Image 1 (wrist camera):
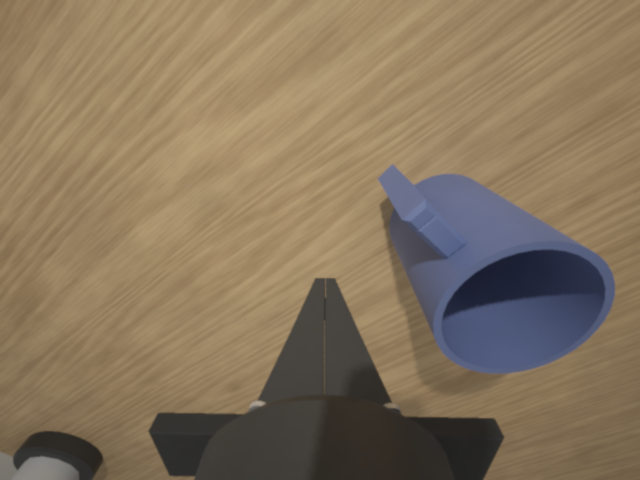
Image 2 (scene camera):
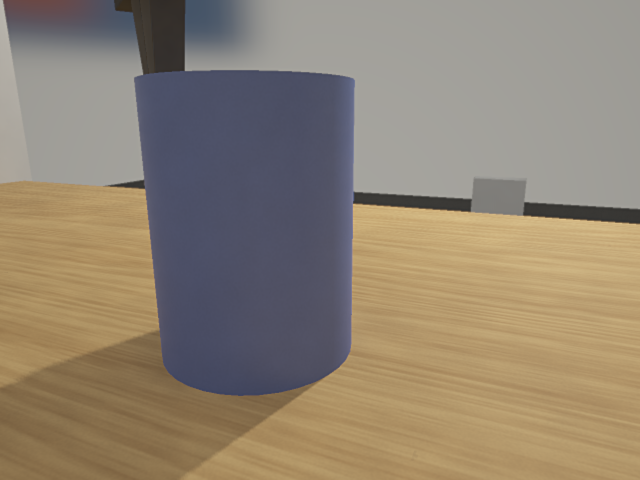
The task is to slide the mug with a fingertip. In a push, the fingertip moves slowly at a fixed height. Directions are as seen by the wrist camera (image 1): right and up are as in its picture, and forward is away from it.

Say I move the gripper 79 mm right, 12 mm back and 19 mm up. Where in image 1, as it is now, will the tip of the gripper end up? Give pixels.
(480, 252)

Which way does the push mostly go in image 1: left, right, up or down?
right

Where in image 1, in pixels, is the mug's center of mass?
(458, 246)

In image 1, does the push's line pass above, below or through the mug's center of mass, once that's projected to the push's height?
Above it

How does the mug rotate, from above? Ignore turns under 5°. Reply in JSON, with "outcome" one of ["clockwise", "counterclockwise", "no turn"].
{"outcome": "clockwise"}

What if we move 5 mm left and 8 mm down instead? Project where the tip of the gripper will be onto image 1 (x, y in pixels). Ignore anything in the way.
(315, 299)

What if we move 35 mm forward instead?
(324, 277)

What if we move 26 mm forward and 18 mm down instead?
(324, 308)

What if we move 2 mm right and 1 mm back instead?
(328, 286)

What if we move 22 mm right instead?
(364, 286)

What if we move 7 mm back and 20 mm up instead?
(325, 251)

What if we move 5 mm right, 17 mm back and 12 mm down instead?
(335, 316)

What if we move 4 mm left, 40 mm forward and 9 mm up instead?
(318, 263)
